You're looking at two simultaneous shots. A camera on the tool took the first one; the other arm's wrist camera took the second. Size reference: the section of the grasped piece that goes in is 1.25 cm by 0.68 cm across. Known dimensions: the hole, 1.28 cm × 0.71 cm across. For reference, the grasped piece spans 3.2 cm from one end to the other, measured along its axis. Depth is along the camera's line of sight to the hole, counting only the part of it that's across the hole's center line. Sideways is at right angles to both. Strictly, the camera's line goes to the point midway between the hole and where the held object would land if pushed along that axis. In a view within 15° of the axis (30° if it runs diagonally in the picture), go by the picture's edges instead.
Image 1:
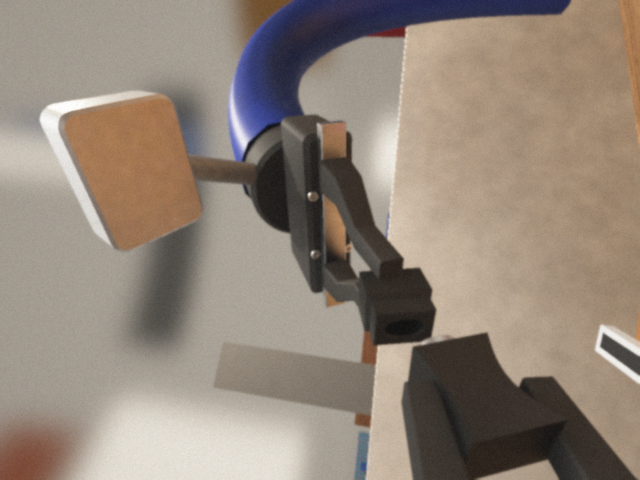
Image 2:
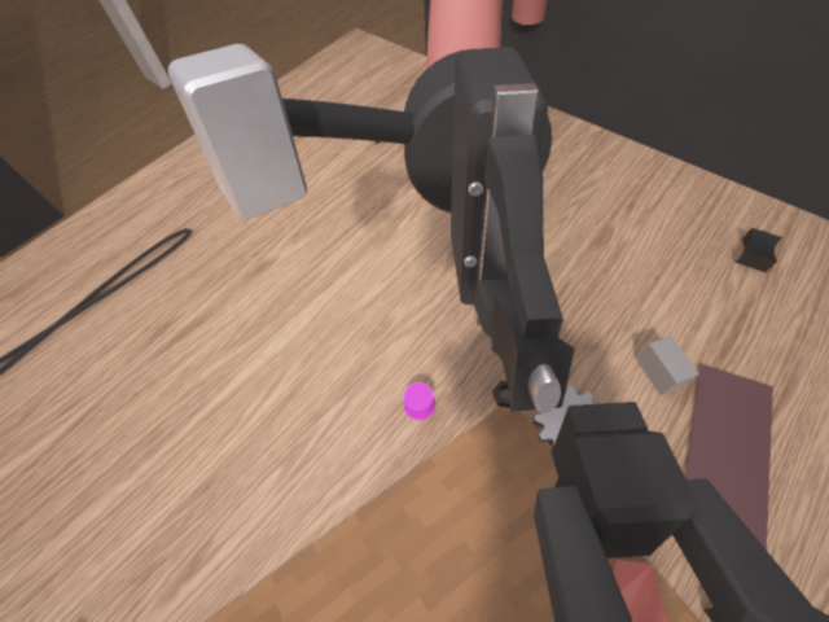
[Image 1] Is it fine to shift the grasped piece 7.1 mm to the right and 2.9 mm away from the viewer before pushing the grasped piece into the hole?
No. That move goes the wrong way. Tilt the grasped piece's tail end 8 deg to the left, pivoting on its leading end. Move the grasped piece 7.1 mm to the left and 2.9 mm away from the viewer. Then slide it straight in.
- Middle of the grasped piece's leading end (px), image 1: (436, 343)
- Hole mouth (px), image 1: (404, 328)
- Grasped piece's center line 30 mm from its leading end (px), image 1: (506, 443)
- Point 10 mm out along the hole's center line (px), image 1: (413, 352)
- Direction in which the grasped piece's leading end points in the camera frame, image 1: [-0.21, -0.46, 0.86]
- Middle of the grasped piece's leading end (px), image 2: (547, 397)
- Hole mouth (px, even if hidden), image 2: (590, 427)
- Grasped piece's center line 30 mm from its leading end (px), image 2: (517, 325)
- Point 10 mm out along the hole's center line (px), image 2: (576, 391)
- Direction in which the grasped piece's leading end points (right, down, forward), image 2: [0.07, 0.59, -0.81]
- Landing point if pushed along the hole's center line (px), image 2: (561, 441)
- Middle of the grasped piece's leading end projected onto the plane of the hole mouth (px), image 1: (422, 315)
